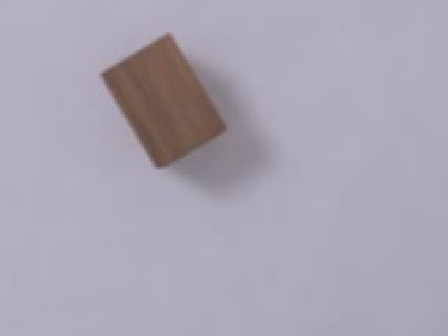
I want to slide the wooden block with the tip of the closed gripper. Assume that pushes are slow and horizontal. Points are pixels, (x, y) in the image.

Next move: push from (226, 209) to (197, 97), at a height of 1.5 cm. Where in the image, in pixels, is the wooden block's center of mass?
(166, 104)

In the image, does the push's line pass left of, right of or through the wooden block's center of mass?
Right of it

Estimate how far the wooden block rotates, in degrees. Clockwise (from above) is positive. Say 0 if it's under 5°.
-33
